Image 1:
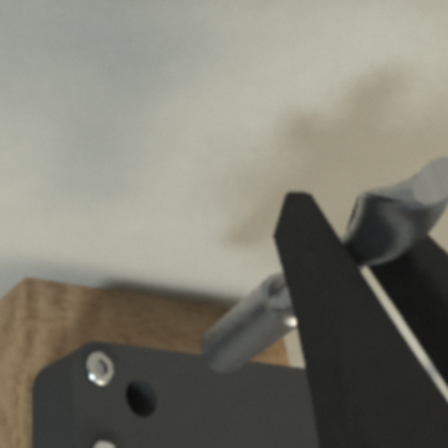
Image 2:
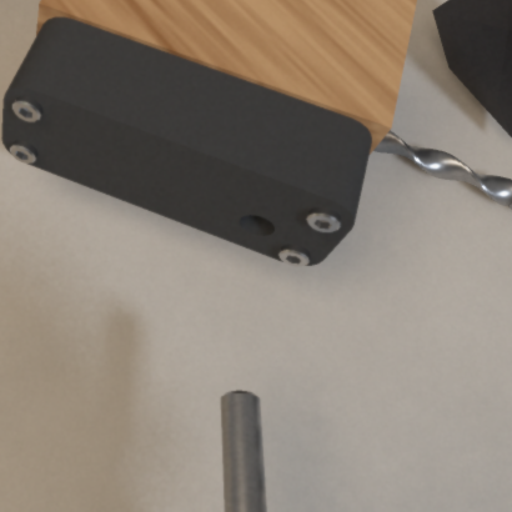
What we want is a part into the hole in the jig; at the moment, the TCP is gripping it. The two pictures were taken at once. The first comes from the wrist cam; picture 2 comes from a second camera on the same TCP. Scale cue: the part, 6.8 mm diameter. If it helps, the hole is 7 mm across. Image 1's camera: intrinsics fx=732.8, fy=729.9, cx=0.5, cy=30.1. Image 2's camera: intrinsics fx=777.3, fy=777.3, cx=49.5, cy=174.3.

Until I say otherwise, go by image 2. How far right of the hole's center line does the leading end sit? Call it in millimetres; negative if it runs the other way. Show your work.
Leading end at (239, 395), hole at (256, 225)
Gap along the axis ≈ 34.2 mm
Pushed straight in, it lands at (282, 235)
Its miss has a component of 27.6 px right
Scale that way ≈ 5.26 px/mm
Offset = 27.6 / 5.26 = 5.2 mm
So: 5.2

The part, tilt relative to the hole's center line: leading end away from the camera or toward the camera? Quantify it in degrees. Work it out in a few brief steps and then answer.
If it were straight, the part would be seen about 70° from end-on
It's seen about 73° from end-on
Its tail end leans 73 - 70 = 3° away from the camera, so its leading end points toward the camera
So: toward, 3°

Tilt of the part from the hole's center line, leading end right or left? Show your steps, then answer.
Leading end at (239, 395)
10 mm back along its center line: (242, 454)
If it were straight, that would be at (225, 449)
The difference has a component of 18.1 px right
At about 6.23 px/mm, that's 18.1 / 6.23 = 2.9 mm
Its tail end leans asin(2.9 / 10) = 17° that way, so its leading end points left
So: left

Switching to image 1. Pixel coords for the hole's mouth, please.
(141, 398)

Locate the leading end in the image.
(219, 351)

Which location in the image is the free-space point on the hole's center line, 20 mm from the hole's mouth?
(198, 375)

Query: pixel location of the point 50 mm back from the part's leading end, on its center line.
(367, 234)

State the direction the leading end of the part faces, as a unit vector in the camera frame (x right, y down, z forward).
[-0.08, 0.60, 0.80]

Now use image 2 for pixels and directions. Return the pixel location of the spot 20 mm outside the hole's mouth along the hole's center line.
(231, 313)

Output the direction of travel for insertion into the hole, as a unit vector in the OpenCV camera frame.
[0.37, -0.78, 0.50]

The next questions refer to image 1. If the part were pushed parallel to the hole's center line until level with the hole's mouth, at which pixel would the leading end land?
(117, 395)
